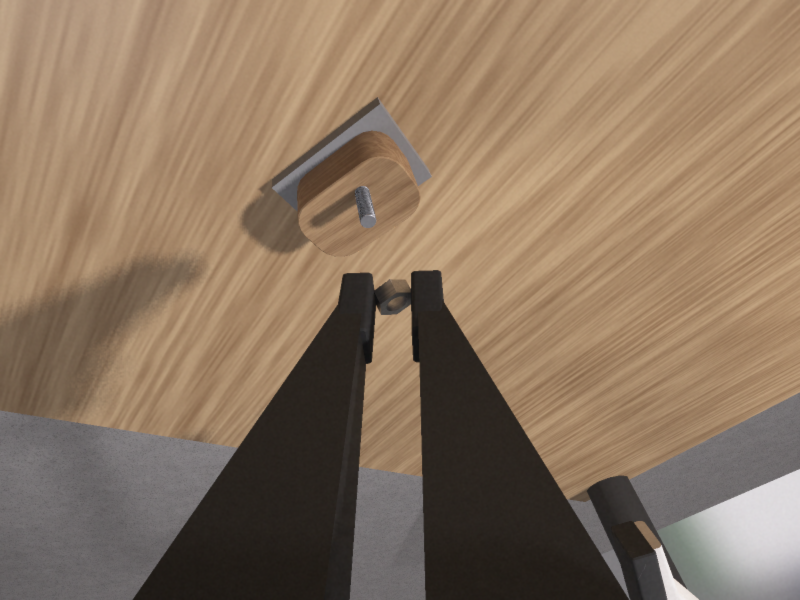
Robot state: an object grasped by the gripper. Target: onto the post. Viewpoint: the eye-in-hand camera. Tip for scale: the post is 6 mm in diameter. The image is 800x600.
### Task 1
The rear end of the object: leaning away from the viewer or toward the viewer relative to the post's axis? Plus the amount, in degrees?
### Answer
away, 12°
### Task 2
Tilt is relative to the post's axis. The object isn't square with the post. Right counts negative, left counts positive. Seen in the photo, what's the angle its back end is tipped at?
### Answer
-13°
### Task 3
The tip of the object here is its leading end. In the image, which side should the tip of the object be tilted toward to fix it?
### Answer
Right
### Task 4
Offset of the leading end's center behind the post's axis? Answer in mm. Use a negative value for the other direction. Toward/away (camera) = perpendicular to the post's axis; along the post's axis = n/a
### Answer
-5.8
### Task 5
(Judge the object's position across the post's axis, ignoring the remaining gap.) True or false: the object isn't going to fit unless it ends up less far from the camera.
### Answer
False
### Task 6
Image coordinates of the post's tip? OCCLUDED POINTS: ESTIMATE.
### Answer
[368, 221]
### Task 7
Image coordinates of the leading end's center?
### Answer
[389, 290]
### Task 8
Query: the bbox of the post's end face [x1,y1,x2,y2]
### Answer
[360, 215, 376, 228]
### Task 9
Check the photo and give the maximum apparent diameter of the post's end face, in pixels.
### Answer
16 px
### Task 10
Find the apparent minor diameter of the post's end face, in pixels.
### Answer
13 px
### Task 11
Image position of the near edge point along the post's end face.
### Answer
[366, 215]
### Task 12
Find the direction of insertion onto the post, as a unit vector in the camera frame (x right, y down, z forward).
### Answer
[-0.17, -0.70, 0.69]
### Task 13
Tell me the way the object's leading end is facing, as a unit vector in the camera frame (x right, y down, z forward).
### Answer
[-0.41, -0.76, 0.51]
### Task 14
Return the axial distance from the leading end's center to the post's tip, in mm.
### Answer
42.3 mm
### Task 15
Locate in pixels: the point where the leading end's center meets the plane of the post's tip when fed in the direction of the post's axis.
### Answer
[370, 207]
